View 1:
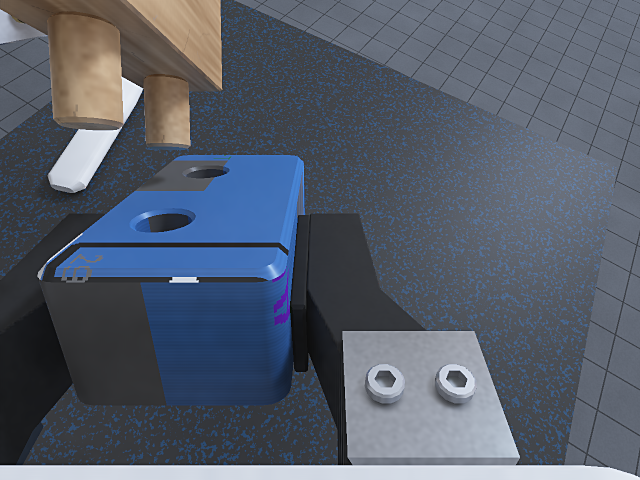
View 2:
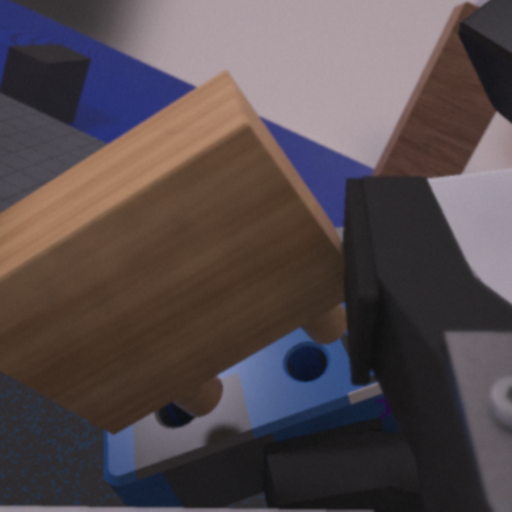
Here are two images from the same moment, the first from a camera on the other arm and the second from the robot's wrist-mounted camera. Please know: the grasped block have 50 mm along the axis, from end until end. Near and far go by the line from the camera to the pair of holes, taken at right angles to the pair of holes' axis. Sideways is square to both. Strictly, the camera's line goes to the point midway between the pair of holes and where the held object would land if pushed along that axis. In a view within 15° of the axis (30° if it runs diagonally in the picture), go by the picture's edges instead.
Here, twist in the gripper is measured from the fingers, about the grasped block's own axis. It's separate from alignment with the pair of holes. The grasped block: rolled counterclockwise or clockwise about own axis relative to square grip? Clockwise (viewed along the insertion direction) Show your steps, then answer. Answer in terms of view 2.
Across its leading end, its midline runs from (188, 406) to (348, 315)
Square in the fingers, that would run from (189, 381) to (354, 339)
So it's rolled about 18° counterclockwise
Answer: Counterclockwise

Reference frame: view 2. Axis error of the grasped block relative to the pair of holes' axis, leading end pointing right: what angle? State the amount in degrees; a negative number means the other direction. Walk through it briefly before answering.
Leading end at (267, 361)
50 mm back along its center line: (84, 191)
If it were straight, that would be at (198, 141)
The difference has a component of 125.6 px left
At about 7.65 px/mm, that's 125.6 / 7.65 = 16.4 mm
Its back end leans asin(16.4 / 50) = 19° that way, so its leading end points right
Answer: 19

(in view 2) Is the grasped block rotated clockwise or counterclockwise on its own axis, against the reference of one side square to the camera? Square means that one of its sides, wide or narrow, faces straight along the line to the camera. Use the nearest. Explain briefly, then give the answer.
Across its leading end, its midline runs from (188, 406) to (348, 315)
Square to the camera, that would run from (201, 438) to (328, 290)
So it's rolled about 25° clockwise
Answer: Clockwise

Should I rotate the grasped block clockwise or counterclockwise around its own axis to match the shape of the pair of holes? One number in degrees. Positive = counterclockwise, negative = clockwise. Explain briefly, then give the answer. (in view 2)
Across its leading end, its midline runs from (188, 406) to (348, 315)
Matched to the pair of holes, that would run from (189, 408) to (347, 313)
So it's rolled about 1° clockwise
Answer: 1

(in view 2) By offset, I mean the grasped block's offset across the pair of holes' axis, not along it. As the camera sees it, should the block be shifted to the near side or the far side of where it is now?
the far side
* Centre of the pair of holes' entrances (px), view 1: (188, 191)
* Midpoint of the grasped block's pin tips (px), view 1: (136, 139)
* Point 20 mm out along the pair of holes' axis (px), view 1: (172, 81)
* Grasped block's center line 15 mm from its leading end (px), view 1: (133, 46)
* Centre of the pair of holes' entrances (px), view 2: (243, 383)
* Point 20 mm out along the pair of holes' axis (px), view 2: (221, 321)
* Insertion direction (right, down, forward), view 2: [0.15, 0.78, 0.61]
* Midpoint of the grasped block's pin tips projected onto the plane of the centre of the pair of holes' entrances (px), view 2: (277, 394)
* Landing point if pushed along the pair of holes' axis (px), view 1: (148, 202)
